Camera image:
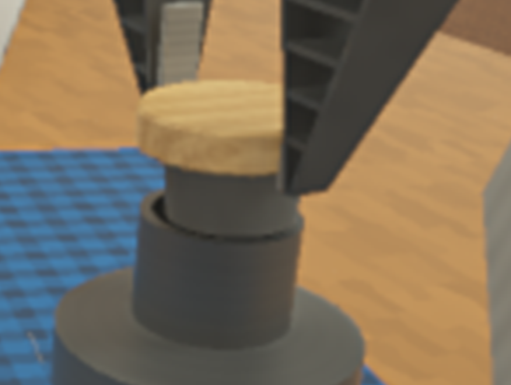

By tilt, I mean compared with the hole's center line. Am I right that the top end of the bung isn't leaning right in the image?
Yes
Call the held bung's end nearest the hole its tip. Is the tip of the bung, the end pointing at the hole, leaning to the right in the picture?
Yes
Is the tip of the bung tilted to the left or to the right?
The tip is tilted to the right.
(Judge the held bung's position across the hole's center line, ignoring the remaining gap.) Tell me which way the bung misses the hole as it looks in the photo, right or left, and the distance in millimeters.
Right, 2 millimeters
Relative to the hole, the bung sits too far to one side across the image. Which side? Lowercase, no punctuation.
right
